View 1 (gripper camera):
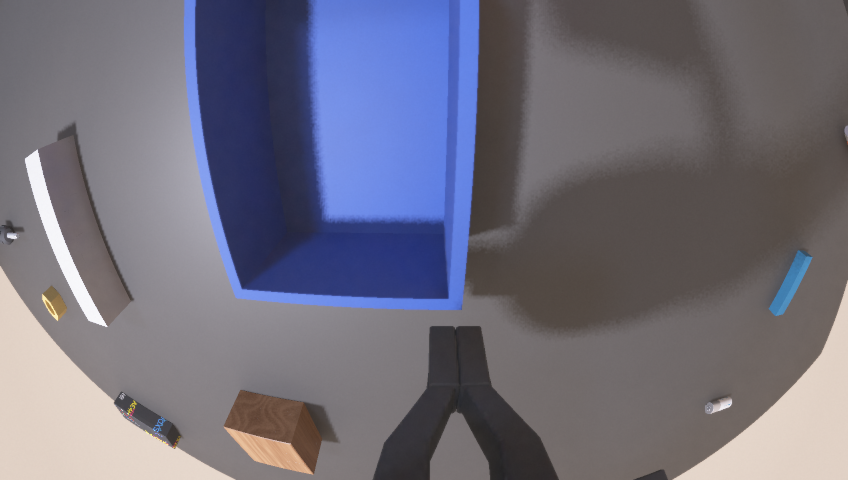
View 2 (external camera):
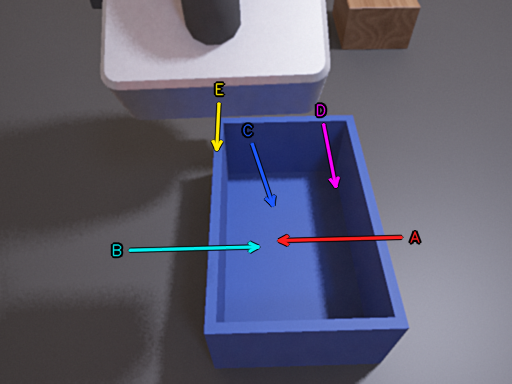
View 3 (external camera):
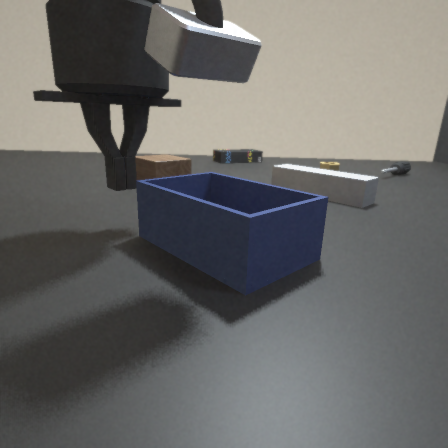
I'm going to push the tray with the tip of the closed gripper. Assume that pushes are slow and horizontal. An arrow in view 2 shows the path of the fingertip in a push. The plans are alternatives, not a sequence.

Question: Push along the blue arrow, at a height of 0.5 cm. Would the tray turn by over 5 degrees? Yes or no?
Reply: No

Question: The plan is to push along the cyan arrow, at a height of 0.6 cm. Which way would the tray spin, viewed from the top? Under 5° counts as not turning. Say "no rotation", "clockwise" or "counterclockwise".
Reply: no rotation

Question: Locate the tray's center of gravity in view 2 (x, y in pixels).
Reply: (289, 234)
